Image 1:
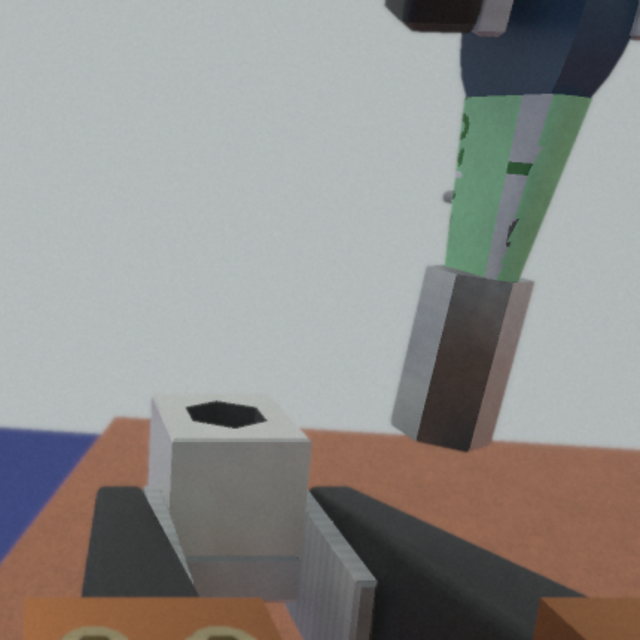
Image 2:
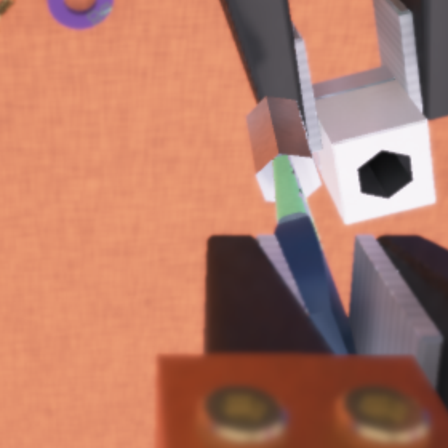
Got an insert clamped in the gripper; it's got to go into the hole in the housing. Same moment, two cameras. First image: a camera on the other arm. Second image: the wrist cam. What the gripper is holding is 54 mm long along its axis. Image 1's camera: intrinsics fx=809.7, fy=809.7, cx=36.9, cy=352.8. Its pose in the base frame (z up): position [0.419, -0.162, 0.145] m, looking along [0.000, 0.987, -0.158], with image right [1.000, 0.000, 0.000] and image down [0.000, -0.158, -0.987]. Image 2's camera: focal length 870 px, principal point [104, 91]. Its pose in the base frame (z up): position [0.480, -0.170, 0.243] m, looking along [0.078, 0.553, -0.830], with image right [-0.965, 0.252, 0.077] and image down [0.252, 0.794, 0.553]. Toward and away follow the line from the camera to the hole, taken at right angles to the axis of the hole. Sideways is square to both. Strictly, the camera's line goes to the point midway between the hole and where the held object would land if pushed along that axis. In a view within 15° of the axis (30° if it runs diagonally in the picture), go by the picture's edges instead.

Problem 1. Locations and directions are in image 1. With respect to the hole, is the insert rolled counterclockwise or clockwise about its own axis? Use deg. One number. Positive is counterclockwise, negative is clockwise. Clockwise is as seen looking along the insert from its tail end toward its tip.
7
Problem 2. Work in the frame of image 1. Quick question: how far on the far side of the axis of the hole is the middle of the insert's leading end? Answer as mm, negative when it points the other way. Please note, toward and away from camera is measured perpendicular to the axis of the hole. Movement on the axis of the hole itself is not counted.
-13.3
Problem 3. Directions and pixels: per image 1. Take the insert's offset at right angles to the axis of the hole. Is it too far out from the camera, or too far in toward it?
Too far in toward the camera, 13.3 mm.
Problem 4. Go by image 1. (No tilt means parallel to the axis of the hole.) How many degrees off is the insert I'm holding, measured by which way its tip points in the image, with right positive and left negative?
-6°
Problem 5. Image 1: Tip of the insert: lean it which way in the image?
Right
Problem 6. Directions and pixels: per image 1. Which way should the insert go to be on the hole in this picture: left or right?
left
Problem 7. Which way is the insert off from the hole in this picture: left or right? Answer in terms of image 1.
right
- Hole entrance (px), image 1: [225, 414]
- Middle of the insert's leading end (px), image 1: [438, 435]
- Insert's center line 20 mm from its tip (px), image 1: [483, 258]
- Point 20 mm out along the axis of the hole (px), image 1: [234, 270]
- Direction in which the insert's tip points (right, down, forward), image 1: [-0.10, 0.96, 0.26]
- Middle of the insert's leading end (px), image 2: [274, 119]
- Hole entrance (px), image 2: [385, 174]
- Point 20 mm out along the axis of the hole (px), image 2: [425, 239]
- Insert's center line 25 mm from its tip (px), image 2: [294, 205]
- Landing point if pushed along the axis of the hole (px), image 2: [268, 105]
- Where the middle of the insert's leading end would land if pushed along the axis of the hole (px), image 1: [433, 476]
